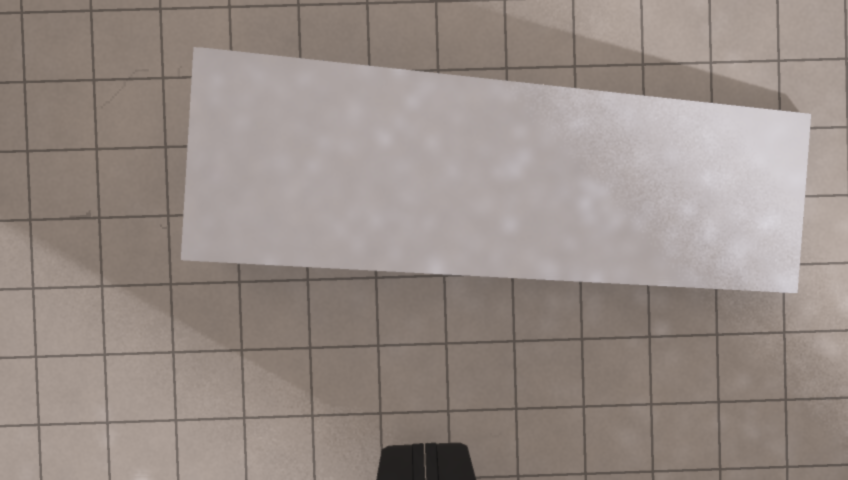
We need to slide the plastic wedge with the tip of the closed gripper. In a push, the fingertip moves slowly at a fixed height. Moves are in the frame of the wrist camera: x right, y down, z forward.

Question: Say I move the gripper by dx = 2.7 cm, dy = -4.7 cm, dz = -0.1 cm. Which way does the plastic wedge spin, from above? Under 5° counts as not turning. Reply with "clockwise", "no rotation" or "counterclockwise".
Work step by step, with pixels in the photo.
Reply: The push goes from (424, 453) to (566, 207).
In the photo, it goes mostly up.
The center of mass is at (439, 177).
The push's line passes right of the center of mass.
Pushing up, right of the center of mass, turns it counterclockwise.
Answer: counterclockwise

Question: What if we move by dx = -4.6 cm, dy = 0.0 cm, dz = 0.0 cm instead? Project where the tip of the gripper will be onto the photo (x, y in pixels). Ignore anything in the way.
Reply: (181, 453)

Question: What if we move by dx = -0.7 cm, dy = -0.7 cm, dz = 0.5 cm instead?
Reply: (391, 411)
